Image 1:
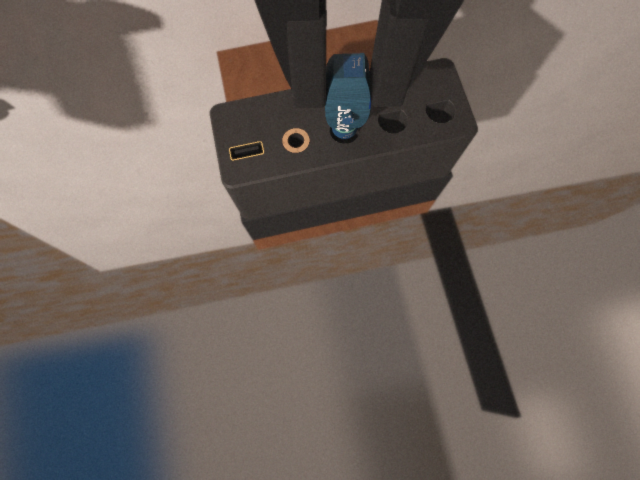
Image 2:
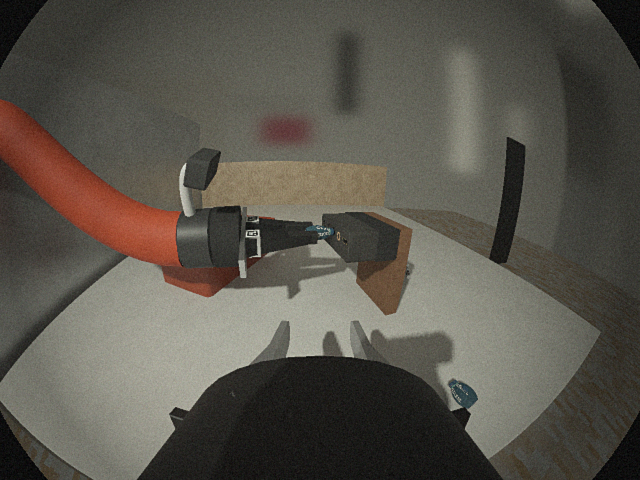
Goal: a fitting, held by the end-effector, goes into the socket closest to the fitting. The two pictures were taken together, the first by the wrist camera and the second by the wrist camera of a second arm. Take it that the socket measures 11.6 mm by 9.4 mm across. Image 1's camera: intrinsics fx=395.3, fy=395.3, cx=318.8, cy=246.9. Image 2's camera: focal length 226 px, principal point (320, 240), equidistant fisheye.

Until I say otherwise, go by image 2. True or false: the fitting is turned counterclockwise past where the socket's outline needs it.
False

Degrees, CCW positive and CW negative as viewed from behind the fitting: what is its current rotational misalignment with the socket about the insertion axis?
-12°

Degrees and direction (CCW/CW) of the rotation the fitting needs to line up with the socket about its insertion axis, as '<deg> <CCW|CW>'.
12 CCW
